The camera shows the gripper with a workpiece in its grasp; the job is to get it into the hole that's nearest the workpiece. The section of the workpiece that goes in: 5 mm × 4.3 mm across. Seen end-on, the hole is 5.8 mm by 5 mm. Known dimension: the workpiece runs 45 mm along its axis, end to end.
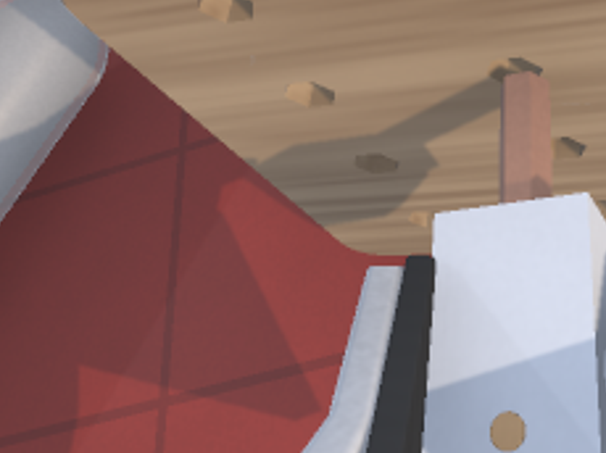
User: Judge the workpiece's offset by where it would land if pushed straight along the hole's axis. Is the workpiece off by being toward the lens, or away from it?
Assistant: Away from the lens, 1.0 mm.
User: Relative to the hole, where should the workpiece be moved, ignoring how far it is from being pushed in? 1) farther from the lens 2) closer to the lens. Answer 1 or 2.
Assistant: 2
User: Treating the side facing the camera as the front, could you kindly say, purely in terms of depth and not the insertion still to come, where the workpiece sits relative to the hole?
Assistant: Behind it
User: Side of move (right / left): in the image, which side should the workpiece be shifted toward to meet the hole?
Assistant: Left
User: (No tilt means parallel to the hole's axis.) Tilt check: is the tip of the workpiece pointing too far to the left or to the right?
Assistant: left
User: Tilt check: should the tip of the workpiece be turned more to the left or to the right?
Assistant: right
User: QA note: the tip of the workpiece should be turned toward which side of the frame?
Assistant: Right
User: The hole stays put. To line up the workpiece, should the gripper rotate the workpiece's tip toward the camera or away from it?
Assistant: Rotate the tip 3° toward the camera.
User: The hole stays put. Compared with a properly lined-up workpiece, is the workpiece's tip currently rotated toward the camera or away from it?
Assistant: The tip is rotated 3° away from the camera.
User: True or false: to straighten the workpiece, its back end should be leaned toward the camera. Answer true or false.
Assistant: false
